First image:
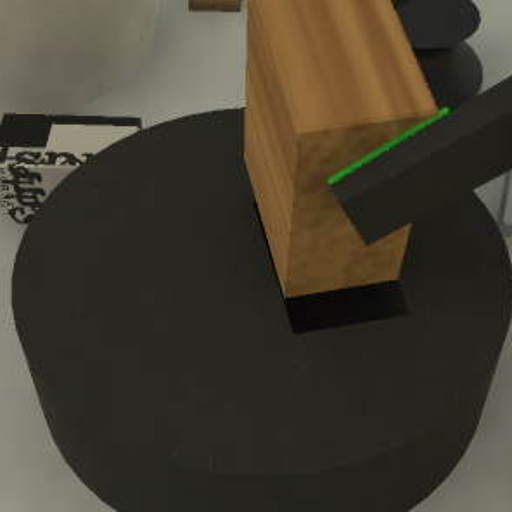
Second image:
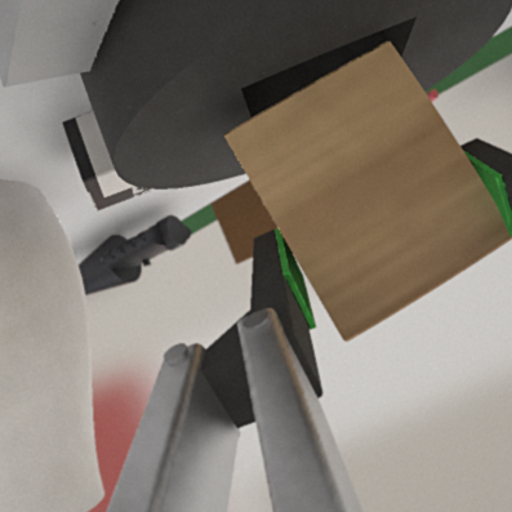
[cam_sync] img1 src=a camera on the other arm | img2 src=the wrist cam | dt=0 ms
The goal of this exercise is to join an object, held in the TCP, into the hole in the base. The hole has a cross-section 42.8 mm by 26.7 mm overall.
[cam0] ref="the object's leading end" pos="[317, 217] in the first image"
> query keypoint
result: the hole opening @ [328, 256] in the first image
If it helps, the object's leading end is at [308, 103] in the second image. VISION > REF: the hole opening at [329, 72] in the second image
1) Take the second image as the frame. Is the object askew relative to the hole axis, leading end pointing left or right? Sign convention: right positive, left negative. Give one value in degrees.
-7
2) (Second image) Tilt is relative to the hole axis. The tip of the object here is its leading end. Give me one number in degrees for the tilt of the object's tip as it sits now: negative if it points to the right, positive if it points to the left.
+7°
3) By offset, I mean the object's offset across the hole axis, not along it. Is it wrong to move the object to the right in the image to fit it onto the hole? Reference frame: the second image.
No
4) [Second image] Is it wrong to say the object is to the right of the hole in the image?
Yes
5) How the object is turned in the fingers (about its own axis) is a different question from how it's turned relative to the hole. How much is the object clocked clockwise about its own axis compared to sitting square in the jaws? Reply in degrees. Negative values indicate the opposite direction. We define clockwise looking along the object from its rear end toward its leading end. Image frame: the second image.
+4
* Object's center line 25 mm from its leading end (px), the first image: [327, 139]
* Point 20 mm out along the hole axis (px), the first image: [332, 190]
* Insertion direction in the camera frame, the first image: [0.00, 0.59, 0.81]
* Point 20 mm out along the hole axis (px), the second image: [366, 146]
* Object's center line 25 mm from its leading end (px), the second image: [364, 193]
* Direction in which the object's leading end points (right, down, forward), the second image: [-0.49, -0.85, 0.17]
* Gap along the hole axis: 5 mm
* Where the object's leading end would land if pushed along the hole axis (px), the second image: [299, 85]
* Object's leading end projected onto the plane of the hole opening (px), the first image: [316, 233]
